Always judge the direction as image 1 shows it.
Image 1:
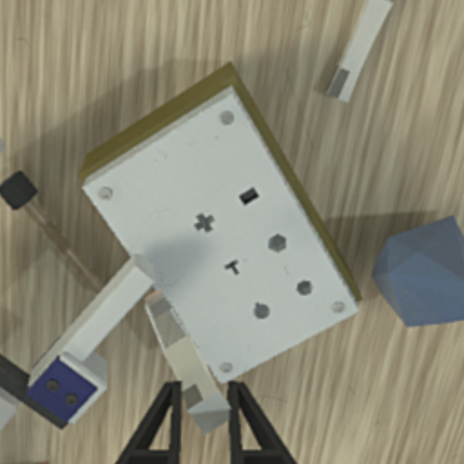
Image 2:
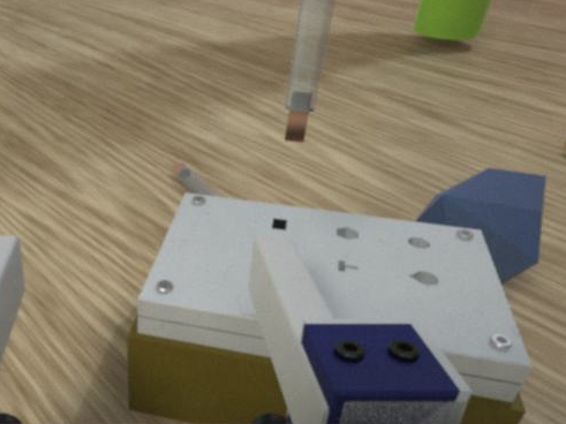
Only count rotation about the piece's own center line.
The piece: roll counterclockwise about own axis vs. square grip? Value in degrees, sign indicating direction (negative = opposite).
31
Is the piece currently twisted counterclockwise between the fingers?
yes
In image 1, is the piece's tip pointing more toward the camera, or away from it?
away
